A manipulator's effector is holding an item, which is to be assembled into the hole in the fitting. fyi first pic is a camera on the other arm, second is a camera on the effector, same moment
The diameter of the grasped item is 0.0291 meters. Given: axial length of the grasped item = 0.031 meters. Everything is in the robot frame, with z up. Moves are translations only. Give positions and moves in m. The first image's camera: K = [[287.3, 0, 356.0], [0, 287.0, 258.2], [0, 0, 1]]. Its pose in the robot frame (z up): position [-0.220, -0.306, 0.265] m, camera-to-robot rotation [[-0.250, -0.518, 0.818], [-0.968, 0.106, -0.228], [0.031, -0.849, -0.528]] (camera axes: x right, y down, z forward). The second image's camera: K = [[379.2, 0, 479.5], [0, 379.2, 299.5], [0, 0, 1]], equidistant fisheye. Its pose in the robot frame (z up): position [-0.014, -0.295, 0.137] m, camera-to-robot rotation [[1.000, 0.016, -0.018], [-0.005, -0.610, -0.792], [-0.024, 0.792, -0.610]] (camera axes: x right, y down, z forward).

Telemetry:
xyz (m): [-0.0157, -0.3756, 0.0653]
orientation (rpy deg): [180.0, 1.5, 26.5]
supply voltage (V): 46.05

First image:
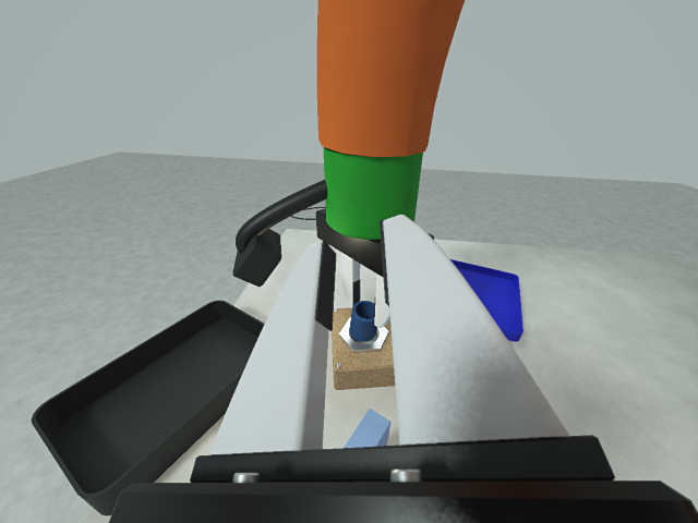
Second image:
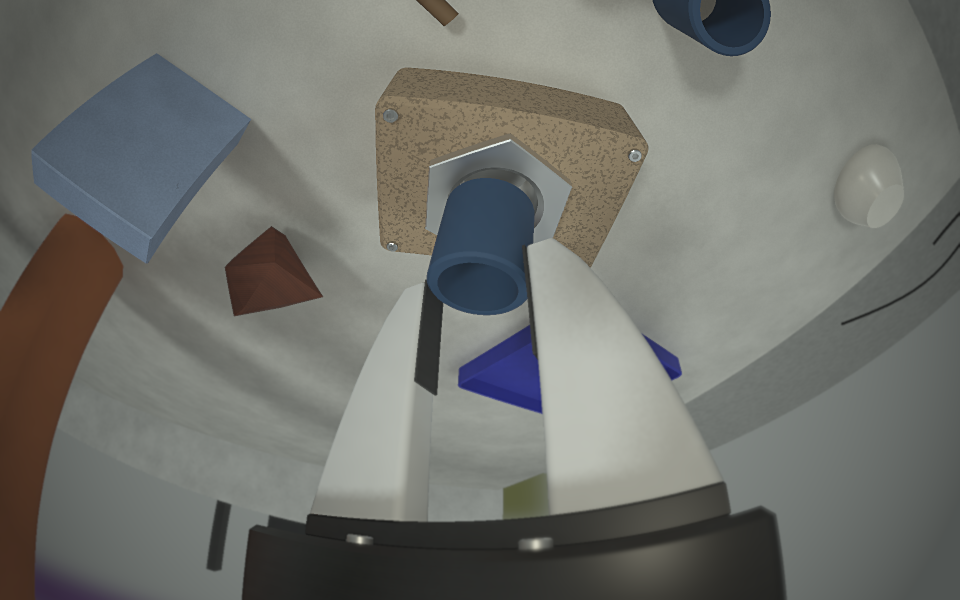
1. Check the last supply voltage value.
46.05 V
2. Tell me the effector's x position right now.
-0.0157
